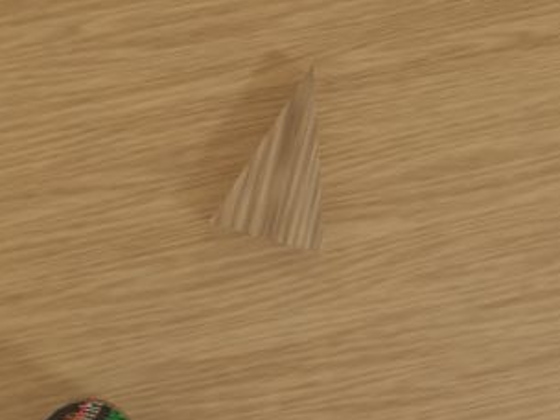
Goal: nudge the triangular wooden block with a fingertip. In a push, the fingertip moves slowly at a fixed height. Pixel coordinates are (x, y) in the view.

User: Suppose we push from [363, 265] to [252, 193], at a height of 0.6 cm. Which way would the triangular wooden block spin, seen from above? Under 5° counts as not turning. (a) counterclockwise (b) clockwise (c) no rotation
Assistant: b
